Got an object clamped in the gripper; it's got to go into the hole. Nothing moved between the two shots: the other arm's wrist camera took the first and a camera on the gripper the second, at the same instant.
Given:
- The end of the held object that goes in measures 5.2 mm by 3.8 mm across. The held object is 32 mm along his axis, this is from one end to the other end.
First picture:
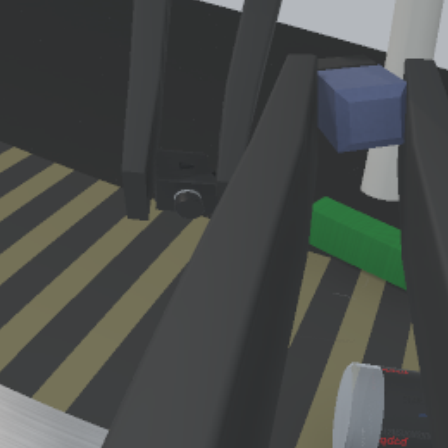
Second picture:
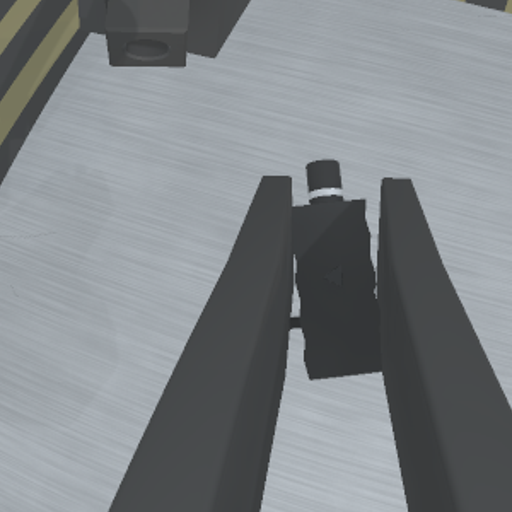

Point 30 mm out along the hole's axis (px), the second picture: (138, 288)
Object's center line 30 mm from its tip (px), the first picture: (179, 165)

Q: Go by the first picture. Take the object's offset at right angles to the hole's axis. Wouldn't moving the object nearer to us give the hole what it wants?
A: Yes
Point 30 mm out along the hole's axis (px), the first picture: (301, 52)
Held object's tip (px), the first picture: (189, 209)
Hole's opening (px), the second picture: (146, 50)
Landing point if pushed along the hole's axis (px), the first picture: (191, 222)
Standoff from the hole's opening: 5.9 mm

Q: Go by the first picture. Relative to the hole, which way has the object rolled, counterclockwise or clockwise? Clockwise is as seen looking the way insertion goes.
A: Counterclockwise
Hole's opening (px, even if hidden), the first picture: (334, 82)
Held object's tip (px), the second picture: (322, 163)
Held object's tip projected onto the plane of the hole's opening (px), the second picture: (320, 129)

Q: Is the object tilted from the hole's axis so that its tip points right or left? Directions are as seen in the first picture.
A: Right

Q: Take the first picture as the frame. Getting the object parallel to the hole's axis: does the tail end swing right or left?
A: Right

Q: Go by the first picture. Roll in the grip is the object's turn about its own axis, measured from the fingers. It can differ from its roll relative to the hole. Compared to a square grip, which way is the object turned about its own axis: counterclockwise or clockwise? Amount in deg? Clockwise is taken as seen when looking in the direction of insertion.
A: 0°
